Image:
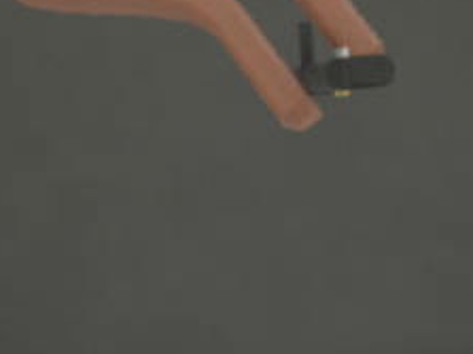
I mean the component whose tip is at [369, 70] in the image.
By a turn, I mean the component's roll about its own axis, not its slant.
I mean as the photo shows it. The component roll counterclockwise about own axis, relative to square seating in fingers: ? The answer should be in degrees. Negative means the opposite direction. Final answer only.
-32
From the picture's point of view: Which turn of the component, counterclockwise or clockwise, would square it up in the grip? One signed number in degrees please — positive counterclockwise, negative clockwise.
32
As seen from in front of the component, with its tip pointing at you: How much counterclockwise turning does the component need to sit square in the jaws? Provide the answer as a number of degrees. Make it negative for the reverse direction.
32
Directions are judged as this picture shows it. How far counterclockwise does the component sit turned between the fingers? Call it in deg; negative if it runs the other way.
-32
